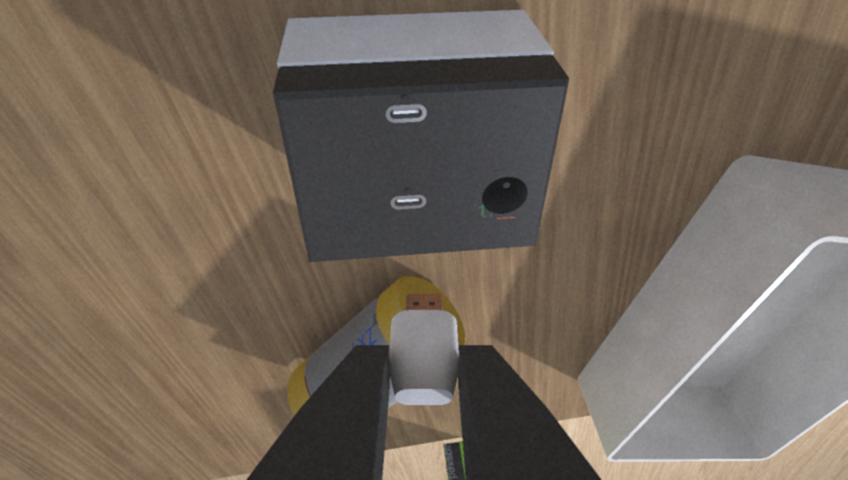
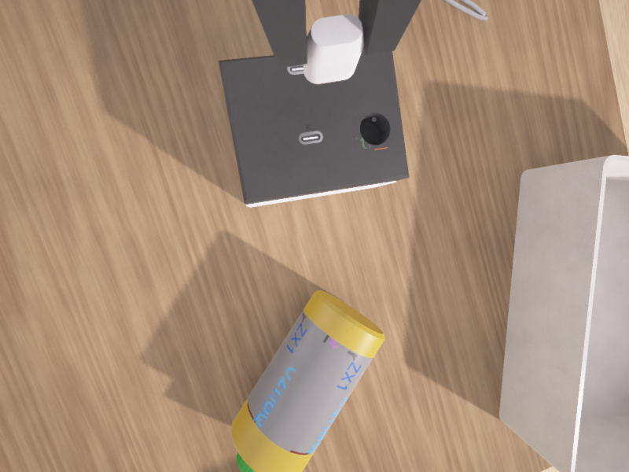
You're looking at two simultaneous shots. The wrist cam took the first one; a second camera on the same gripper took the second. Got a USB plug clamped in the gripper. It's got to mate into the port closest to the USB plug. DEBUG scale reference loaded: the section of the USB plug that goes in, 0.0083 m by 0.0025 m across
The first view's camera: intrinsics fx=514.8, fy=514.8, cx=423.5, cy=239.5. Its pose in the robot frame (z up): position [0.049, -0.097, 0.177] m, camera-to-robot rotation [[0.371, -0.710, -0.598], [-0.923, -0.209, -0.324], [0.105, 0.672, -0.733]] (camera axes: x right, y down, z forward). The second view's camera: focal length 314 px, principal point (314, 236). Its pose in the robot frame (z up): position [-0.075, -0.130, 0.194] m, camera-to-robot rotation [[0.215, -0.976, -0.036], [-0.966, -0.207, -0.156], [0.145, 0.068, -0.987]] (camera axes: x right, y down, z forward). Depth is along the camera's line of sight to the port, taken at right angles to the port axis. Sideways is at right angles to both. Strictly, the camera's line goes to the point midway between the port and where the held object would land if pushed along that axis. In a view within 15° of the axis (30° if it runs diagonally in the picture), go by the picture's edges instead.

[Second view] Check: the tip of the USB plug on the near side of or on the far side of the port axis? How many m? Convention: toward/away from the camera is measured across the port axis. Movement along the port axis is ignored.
0.006 m to the far side
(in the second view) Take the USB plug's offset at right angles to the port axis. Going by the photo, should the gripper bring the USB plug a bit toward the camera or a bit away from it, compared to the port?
A bit toward the camera, 6 mm.
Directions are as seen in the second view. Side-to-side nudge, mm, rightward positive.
4 mm
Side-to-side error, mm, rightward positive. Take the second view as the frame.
-4 mm
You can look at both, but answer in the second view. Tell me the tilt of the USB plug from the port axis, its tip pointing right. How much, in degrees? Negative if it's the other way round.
+5
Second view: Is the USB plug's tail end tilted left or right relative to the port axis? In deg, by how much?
5° left
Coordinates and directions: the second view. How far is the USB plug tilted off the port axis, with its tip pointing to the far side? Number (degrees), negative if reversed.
+4
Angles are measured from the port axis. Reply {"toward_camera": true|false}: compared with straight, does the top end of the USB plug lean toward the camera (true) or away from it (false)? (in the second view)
{"toward_camera": true}
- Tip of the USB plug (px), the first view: (424, 296)
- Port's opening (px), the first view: (408, 202)
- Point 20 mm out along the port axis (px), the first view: (414, 247)
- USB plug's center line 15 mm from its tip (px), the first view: (424, 350)
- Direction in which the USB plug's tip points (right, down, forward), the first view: [0.00, -0.68, 0.74]
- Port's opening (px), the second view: (310, 137)
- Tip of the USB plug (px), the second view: (327, 79)
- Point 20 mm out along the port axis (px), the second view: (317, 125)
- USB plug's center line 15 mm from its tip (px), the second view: (331, 54)
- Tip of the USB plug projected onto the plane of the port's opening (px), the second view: (308, 121)
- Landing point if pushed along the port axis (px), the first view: (408, 183)
